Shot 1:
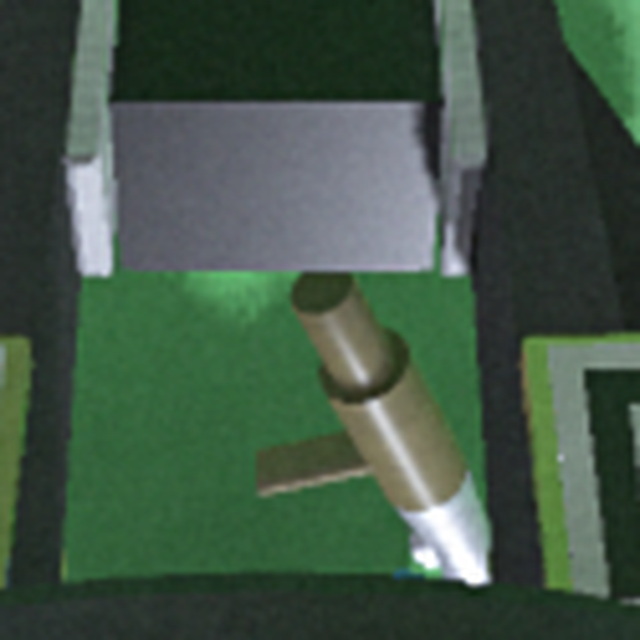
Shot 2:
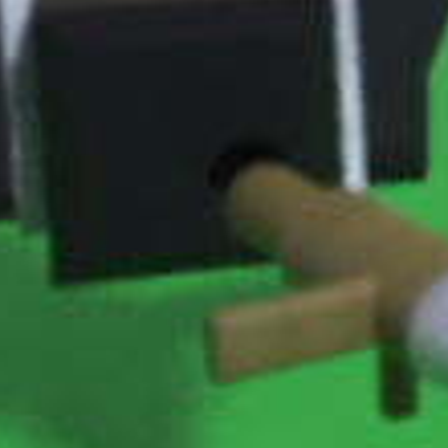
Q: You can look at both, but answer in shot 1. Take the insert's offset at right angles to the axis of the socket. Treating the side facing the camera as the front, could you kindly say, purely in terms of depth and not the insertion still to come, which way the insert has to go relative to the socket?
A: Toward the back
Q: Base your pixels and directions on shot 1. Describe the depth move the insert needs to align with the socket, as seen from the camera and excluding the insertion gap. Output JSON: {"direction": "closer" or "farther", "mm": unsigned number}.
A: {"direction": "farther", "mm": 1.1}
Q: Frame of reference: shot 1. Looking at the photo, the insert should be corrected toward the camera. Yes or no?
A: No
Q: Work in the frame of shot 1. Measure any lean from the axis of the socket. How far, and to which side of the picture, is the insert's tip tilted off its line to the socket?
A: 20° to the left
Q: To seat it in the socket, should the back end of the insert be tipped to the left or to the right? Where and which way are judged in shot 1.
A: left
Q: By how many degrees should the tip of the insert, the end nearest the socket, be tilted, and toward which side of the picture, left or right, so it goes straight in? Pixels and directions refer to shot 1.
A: 20° to the right
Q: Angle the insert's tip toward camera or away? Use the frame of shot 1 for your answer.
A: away
